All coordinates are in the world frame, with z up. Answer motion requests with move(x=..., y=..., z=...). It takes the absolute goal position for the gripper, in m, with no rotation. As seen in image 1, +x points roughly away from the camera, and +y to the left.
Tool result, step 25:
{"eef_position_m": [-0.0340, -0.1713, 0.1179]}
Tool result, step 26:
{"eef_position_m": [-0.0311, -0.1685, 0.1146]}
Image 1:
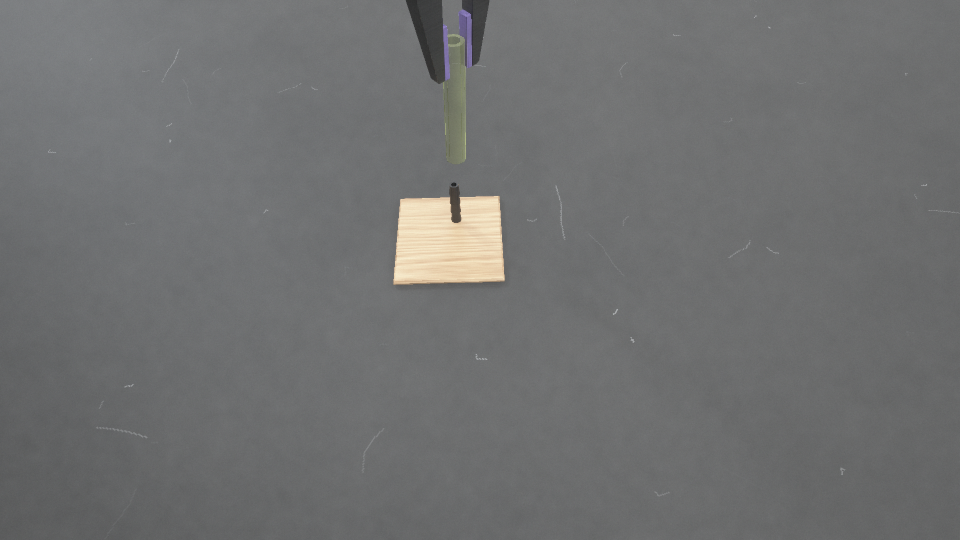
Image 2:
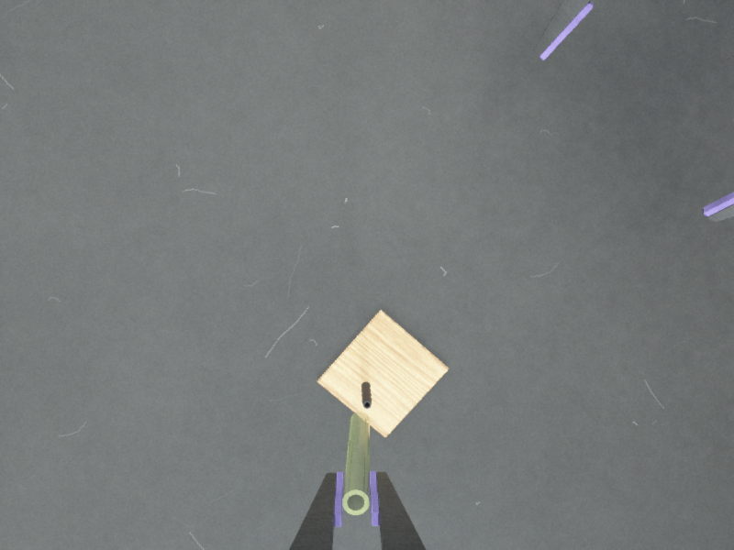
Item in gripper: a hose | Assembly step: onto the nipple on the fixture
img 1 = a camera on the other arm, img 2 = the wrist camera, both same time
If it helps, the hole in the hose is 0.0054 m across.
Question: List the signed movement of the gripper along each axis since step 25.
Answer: [0.0029, 0.0028, -0.0033]

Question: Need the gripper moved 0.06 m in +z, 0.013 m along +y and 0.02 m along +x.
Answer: move(x=-0.0111, y=-0.1555, z=0.1746)

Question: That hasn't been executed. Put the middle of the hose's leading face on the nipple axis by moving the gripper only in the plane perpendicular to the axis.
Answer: move(x=-0.0346, y=-0.1669, z=0.1146)
